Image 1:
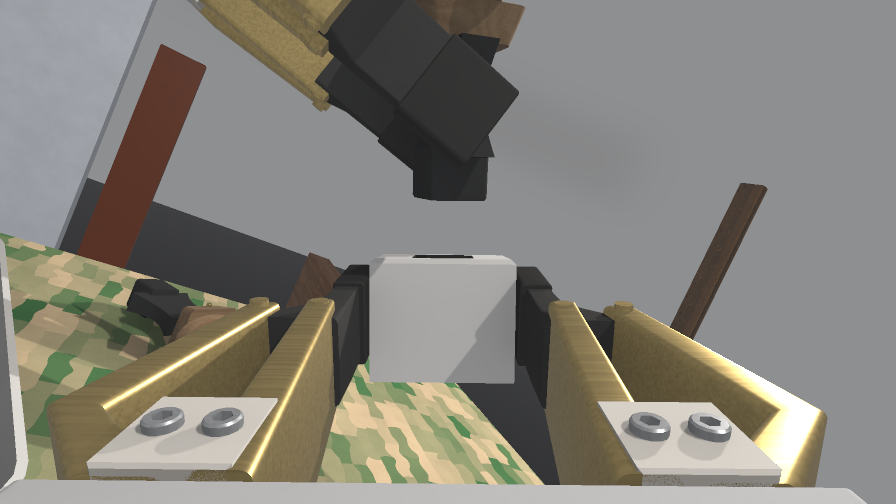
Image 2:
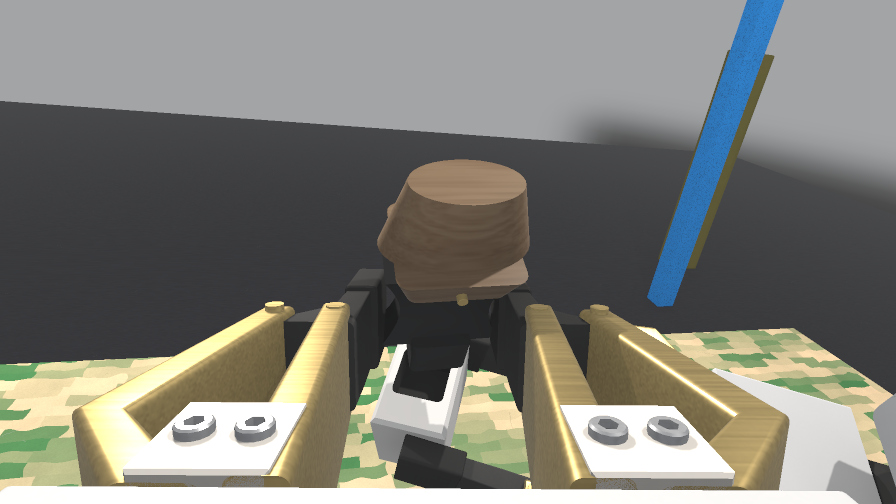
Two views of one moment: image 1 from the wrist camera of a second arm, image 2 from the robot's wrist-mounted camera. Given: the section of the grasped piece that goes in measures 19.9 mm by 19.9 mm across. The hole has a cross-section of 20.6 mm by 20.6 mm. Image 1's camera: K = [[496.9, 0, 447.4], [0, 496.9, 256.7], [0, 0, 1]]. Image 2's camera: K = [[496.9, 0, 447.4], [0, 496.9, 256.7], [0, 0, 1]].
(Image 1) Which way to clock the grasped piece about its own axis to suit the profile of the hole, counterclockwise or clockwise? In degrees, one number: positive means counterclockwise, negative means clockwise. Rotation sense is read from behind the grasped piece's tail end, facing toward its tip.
-23
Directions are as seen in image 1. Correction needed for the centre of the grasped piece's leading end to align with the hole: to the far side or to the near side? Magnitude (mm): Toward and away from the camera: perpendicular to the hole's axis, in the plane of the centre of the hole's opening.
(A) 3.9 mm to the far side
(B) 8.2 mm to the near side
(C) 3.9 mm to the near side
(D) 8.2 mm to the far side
A
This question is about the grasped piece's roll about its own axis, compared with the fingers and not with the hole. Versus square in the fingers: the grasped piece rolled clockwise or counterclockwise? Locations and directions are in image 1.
Counterclockwise
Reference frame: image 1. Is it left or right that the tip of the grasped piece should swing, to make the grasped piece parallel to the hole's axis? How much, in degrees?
Right, 1°
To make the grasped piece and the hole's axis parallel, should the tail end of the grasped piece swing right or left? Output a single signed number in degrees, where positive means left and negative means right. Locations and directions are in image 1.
1
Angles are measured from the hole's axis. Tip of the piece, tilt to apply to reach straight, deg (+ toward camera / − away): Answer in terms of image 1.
7°
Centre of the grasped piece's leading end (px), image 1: x=448, y=198
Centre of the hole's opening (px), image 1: x=443, y=256
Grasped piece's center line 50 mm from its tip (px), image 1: x=453, y=41
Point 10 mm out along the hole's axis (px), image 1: x=443, y=227
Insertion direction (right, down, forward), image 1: [-0.01, 1.00, 0.06]
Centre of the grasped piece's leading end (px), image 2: x=433, y=346
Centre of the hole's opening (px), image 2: x=423, y=374
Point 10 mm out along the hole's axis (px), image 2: x=422, y=361
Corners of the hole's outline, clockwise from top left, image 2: x=405, y=347, x=453, y=357, x=441, y=403, x=390, y=391
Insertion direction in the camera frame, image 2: [-0.02, 0.66, 0.75]
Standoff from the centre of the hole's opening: 19.6 mm
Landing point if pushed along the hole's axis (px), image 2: x=433, y=372
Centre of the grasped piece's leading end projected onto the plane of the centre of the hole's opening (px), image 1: x=448, y=257
